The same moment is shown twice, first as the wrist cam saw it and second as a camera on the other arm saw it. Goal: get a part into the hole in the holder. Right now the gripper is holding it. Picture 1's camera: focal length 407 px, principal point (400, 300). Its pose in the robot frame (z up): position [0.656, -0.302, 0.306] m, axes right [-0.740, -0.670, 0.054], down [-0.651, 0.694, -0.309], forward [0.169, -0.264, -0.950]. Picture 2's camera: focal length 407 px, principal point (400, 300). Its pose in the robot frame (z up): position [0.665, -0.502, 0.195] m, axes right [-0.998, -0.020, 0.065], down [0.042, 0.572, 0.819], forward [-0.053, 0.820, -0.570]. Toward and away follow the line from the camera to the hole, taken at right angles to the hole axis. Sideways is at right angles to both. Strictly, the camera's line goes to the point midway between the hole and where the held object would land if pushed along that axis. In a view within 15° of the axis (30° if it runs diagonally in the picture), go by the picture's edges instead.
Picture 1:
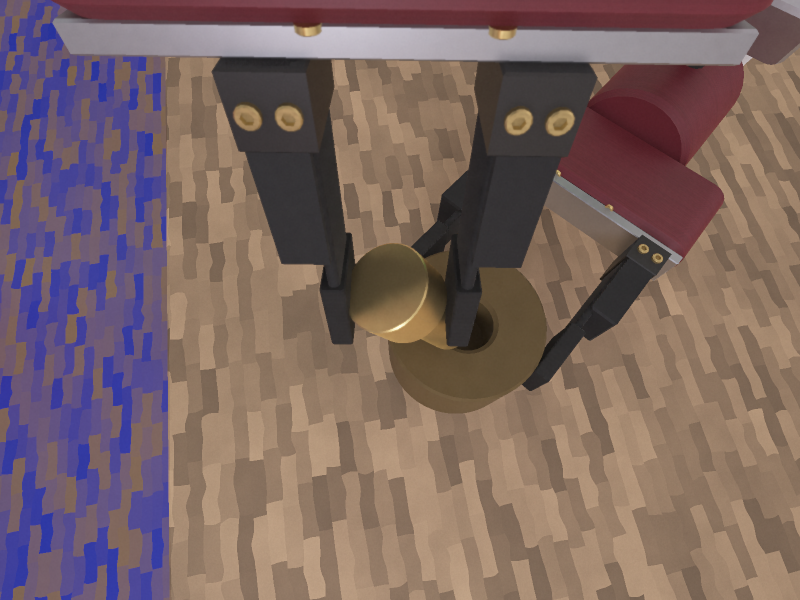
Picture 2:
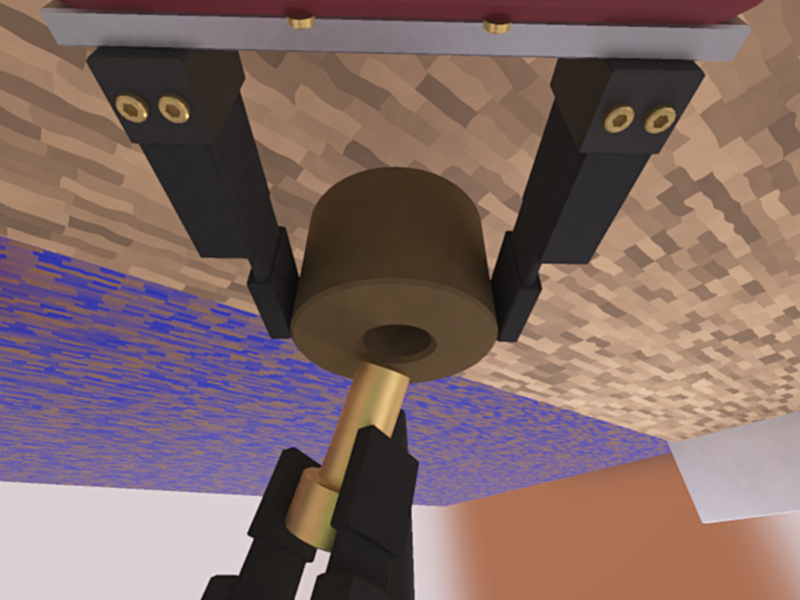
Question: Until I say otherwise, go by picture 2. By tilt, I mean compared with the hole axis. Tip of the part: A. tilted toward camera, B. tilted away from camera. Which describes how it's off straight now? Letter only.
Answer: A

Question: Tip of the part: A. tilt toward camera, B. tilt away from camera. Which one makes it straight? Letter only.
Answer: B
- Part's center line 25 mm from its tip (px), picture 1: (428, 314)
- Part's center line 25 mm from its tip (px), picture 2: (364, 429)
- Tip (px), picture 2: (386, 365)
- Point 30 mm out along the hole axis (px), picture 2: (395, 424)
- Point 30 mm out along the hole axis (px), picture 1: (478, 299)

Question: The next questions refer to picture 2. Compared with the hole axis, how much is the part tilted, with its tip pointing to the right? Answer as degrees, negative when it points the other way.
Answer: +18.0

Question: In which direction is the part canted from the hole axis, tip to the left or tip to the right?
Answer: Right
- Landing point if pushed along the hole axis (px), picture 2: (386, 356)

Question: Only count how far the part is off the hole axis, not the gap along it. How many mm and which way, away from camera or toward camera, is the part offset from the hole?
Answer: 8.9 mm away from the camera.
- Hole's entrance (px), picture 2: (396, 345)
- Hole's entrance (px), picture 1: (466, 322)
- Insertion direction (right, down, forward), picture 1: [0.00, 0.36, 0.93]
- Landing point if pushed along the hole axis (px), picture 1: (448, 330)
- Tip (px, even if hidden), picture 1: (449, 328)
